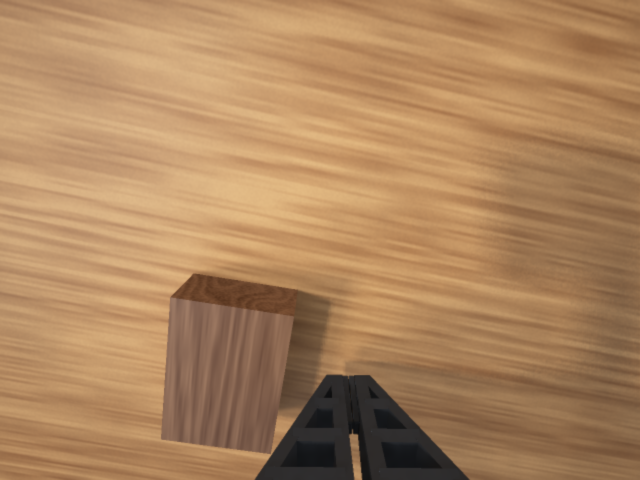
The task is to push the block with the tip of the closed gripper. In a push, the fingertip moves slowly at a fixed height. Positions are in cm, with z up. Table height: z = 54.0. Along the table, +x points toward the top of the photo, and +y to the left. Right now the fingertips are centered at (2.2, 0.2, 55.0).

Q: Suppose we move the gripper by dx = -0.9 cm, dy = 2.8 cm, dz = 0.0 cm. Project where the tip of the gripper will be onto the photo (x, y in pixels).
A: (253, 405)

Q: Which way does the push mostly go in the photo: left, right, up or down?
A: left

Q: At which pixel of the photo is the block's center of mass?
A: (231, 362)

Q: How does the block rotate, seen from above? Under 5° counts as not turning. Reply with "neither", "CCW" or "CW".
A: CW

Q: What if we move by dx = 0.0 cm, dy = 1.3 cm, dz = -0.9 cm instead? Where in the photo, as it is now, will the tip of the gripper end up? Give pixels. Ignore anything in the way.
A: (304, 363)

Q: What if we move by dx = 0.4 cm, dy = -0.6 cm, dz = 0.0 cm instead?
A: (369, 368)
